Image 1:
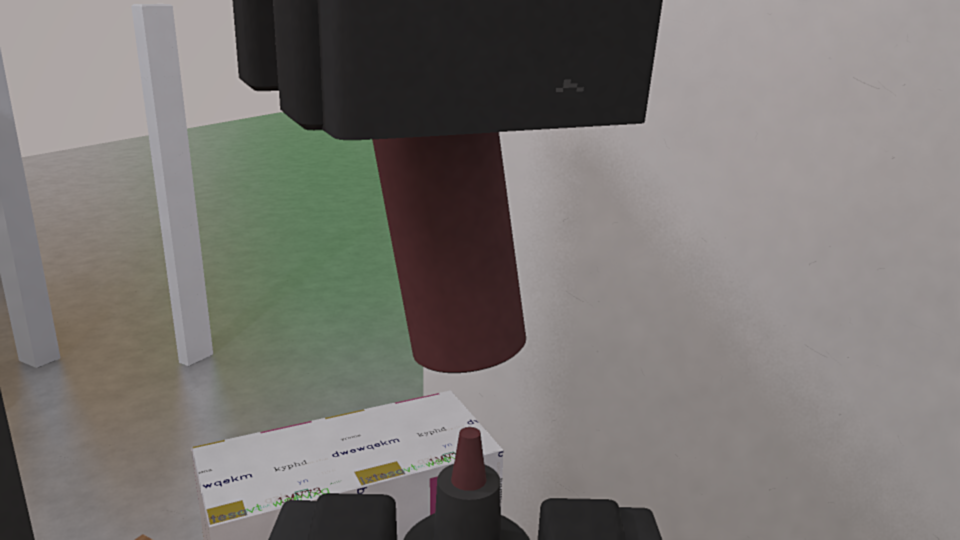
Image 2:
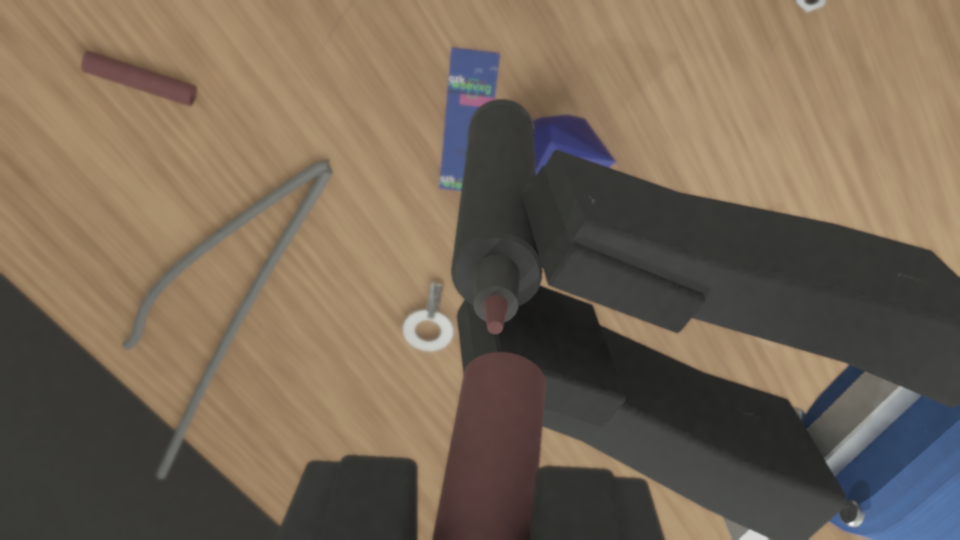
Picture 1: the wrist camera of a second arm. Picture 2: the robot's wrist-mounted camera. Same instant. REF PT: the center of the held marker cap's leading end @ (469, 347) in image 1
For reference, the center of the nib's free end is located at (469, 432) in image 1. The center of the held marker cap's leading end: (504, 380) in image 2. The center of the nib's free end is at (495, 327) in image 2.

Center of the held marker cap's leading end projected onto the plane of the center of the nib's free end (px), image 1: (467, 441)
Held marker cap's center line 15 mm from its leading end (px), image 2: (492, 473)
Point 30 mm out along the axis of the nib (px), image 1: (476, 146)
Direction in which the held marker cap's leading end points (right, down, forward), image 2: [0.12, -0.63, 0.77]
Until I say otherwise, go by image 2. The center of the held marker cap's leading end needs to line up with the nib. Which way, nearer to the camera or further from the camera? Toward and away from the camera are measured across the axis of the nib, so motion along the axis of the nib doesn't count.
Nearer
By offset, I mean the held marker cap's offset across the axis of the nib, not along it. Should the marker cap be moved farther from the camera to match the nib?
No
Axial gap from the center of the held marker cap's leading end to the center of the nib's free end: 11 mm
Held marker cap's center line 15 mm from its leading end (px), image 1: (446, 198)
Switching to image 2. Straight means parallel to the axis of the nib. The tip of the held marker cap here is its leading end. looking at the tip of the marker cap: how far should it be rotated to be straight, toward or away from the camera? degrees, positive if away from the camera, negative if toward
+8°
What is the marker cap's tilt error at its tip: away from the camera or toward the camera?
The tip is off by 8° toward the camera.
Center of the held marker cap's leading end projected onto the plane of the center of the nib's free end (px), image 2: (505, 333)
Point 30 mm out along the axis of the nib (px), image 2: (490, 483)
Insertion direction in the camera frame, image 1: [-0.03, 0.94, 0.35]
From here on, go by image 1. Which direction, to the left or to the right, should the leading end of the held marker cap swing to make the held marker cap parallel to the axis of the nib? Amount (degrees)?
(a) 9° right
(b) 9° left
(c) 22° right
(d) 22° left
b
